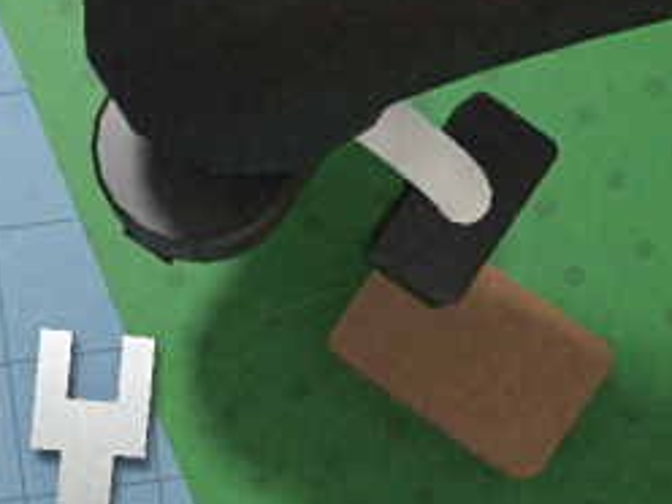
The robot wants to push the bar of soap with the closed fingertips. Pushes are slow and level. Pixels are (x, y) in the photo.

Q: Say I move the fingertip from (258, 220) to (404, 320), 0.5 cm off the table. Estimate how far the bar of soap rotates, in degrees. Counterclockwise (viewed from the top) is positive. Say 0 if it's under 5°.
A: 0
